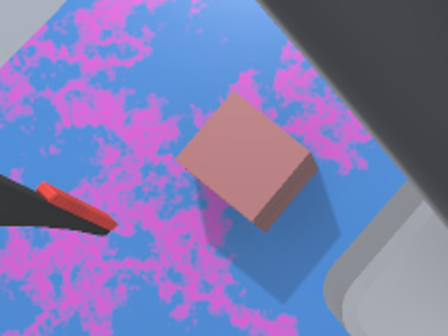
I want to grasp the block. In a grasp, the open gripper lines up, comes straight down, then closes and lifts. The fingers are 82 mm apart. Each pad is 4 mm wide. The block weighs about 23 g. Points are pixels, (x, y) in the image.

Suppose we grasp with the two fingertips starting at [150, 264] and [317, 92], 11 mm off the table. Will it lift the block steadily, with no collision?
Yes
